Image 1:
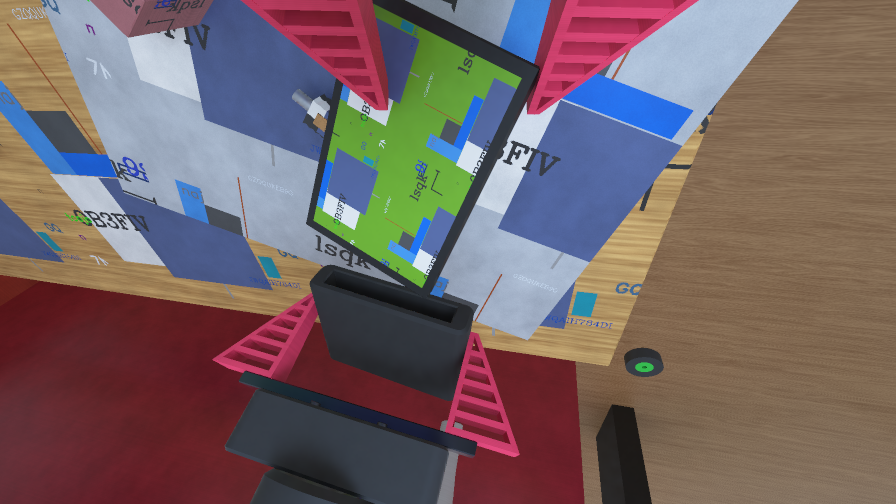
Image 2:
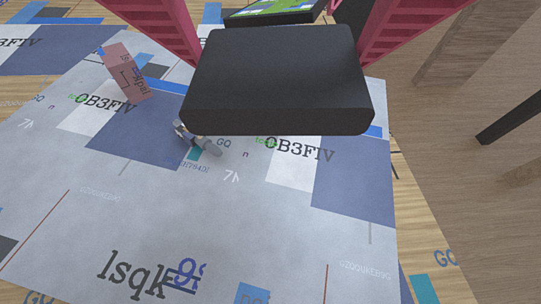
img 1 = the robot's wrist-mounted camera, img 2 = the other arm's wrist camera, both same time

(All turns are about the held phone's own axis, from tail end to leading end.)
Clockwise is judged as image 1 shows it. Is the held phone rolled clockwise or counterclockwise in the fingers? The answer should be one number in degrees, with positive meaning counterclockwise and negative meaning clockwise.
-21.5

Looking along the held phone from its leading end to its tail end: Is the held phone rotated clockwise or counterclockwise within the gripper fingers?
counterclockwise
